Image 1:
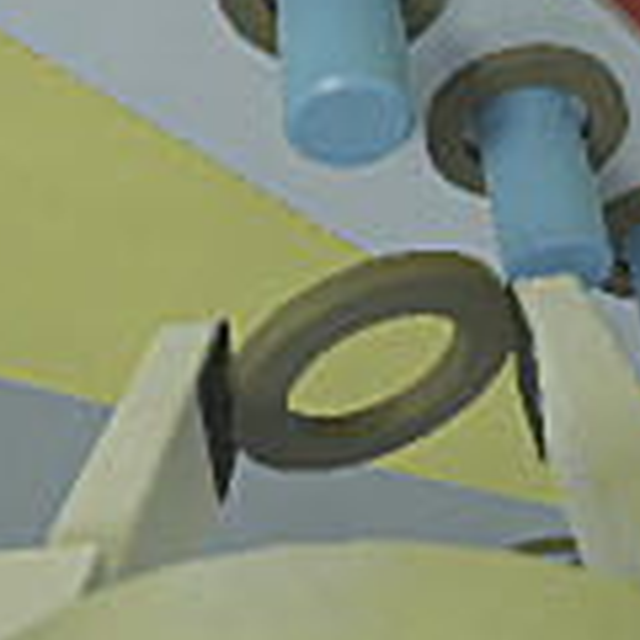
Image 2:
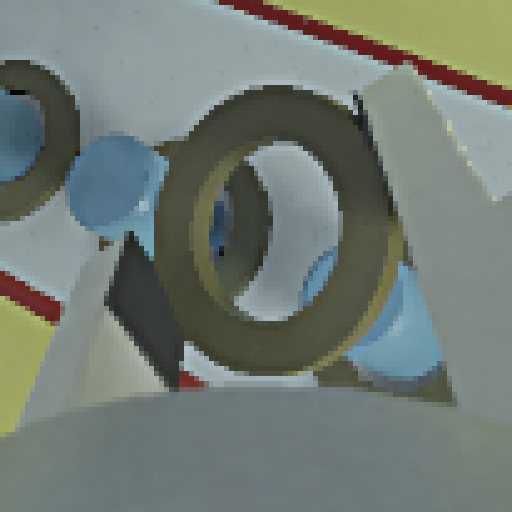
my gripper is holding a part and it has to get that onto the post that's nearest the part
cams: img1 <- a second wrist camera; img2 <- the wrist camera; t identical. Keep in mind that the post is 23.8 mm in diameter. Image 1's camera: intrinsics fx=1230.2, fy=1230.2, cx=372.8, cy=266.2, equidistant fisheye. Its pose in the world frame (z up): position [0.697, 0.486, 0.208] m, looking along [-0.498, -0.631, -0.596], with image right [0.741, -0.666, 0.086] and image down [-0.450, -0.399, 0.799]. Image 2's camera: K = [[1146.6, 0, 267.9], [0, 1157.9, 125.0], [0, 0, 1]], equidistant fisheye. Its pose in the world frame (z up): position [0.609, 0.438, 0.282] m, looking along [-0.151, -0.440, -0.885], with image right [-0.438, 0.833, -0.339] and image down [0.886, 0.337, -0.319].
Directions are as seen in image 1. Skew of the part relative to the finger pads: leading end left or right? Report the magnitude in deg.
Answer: Unclear from this view: probably between 44° left and 5° left. I'd look again from closer, or from another side.
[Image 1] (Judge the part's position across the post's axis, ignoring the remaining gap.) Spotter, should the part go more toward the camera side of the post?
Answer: Yes
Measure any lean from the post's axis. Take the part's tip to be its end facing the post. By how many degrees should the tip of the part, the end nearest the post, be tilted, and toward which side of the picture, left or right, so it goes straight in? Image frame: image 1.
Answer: 18° to the right
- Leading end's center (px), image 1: [366, 356]
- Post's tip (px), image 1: [350, 129]
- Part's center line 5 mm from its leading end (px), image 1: [379, 381]
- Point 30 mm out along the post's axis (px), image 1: [363, 264]
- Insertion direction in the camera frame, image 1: [-0.09, -0.80, 0.60]
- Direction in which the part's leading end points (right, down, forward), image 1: [-0.39, -0.72, 0.57]
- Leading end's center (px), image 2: [279, 232]
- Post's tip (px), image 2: [353, 296]
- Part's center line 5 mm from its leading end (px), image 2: [262, 230]
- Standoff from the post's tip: 46 mm
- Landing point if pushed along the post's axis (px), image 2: [354, 286]
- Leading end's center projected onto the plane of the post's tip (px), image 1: [345, 136]
